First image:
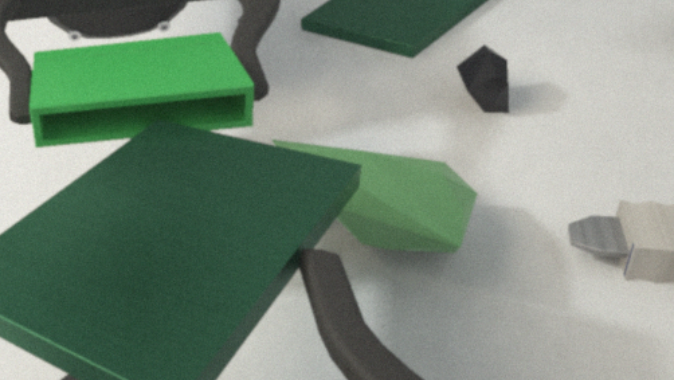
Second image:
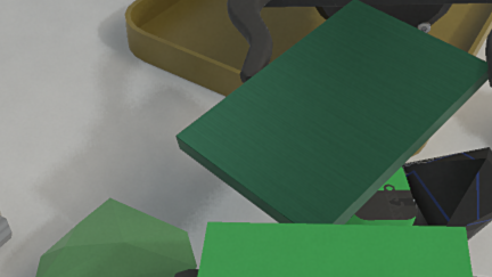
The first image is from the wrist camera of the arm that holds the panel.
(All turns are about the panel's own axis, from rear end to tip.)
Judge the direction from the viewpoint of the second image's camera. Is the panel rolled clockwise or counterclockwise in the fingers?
clockwise

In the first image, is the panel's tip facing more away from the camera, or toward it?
away

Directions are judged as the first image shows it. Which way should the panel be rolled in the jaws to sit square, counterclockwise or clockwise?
clockwise

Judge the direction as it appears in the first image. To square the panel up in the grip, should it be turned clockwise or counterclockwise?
clockwise
